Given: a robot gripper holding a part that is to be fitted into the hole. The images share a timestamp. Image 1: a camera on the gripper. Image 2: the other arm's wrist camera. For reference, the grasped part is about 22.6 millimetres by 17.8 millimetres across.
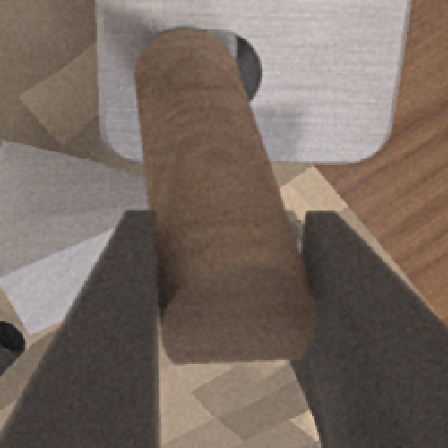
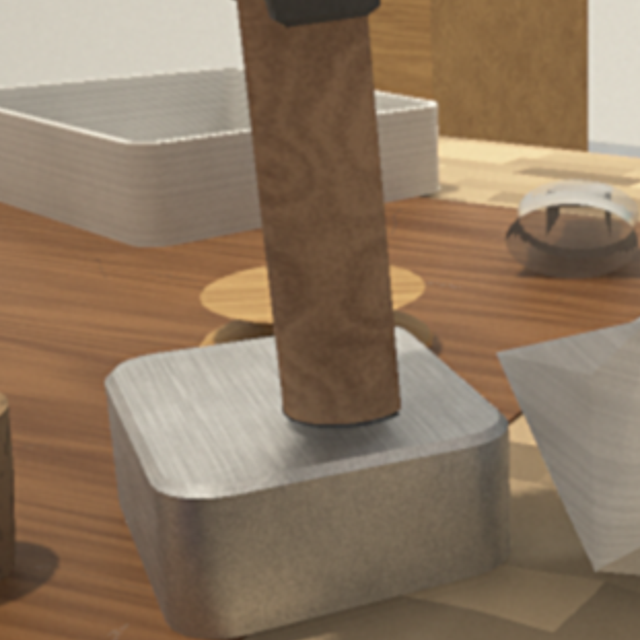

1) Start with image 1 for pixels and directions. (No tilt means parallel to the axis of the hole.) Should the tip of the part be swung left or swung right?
It should be swung right.

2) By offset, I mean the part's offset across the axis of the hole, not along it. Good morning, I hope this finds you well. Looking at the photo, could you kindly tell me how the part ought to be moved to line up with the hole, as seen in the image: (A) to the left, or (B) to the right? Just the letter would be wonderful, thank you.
B

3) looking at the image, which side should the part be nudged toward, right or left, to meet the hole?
right

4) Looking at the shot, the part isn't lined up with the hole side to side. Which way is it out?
Left

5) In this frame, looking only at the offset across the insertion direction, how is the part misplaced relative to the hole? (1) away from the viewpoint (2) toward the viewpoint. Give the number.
2
